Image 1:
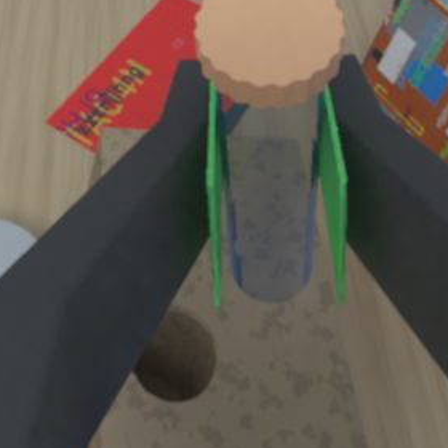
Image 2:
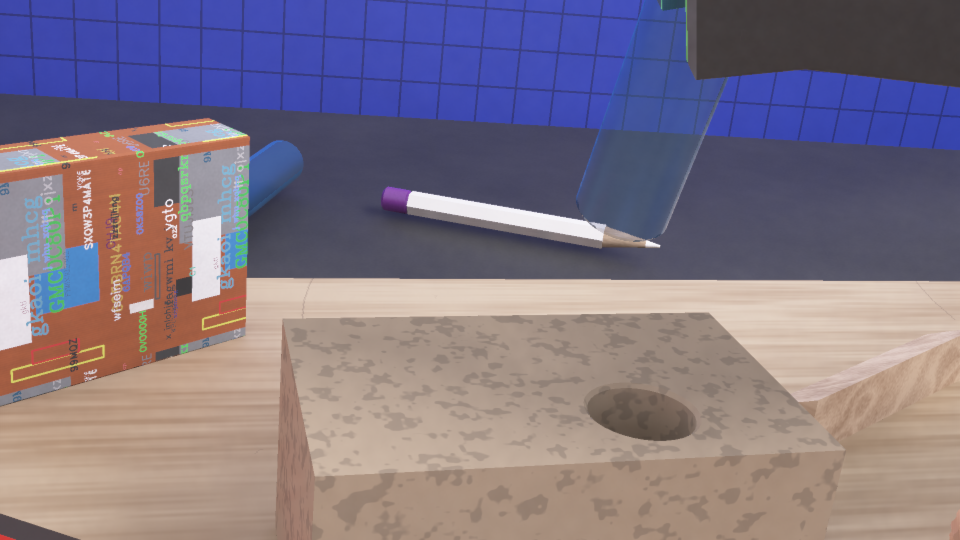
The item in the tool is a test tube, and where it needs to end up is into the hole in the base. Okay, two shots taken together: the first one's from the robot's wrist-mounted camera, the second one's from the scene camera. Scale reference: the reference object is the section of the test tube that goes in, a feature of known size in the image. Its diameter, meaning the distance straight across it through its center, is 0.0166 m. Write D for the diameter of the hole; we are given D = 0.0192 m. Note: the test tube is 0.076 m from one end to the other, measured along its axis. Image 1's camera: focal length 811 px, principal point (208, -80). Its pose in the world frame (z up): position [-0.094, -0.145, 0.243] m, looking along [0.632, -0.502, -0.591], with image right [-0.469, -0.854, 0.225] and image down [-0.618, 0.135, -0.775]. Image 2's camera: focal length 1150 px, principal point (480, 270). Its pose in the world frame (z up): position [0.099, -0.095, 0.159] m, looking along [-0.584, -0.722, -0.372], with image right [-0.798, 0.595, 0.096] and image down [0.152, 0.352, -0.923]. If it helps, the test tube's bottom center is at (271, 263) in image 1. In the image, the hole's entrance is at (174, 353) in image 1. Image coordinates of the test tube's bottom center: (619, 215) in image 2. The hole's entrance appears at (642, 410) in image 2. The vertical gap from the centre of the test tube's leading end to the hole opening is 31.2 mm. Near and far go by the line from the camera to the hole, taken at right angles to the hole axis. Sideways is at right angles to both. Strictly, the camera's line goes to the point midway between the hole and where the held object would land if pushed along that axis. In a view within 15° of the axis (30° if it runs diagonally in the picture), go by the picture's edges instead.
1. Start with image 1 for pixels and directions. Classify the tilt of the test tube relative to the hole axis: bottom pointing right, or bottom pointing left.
right
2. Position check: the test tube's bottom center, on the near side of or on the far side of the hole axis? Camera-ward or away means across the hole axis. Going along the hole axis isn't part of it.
far side
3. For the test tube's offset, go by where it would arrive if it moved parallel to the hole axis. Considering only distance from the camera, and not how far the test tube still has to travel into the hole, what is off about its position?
It is too far from the camera
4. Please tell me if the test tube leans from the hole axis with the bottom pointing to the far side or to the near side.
far side
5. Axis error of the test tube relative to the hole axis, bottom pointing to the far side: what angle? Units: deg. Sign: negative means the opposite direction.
13
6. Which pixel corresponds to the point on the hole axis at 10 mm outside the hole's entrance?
(183, 331)
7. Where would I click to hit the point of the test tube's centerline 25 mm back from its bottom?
(270, 203)
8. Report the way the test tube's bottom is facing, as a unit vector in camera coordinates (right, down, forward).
[0.06, 0.73, 0.68]
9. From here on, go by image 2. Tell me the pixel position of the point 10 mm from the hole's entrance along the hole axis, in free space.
(651, 359)
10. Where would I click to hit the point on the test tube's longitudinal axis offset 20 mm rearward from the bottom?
(656, 118)
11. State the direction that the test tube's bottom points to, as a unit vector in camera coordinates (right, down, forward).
[-0.23, 0.77, 0.59]
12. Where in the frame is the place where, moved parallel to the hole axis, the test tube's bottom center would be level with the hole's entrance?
(596, 374)
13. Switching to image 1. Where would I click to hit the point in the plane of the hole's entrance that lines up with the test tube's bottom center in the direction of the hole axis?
(233, 336)
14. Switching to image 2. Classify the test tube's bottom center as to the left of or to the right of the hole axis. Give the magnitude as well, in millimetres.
9.2 mm left
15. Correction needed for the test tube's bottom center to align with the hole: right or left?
right
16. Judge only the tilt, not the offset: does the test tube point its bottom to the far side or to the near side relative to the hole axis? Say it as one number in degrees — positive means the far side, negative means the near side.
14
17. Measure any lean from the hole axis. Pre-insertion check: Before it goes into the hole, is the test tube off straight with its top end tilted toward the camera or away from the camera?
Its top end is tilted 14° toward the camera.
